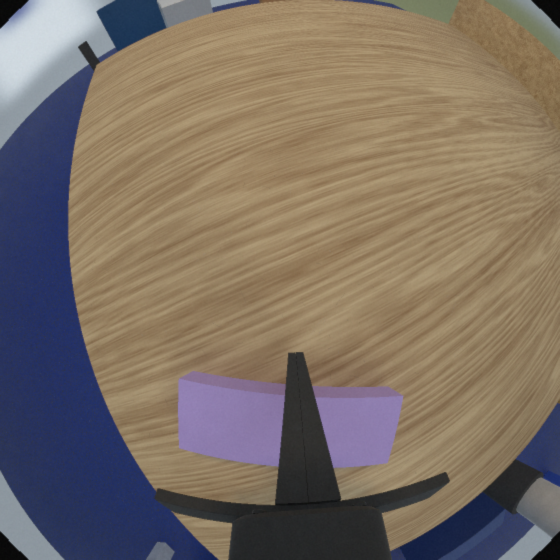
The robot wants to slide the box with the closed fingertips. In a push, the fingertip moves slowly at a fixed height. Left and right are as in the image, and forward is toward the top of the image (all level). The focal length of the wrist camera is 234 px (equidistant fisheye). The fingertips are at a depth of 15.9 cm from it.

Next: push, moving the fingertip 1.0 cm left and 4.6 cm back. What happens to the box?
It slides, and turns counterclockwise by about 5° (seen from above).

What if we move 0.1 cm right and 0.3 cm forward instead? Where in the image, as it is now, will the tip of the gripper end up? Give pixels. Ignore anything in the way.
(296, 354)

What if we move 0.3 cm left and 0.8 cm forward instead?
(291, 347)
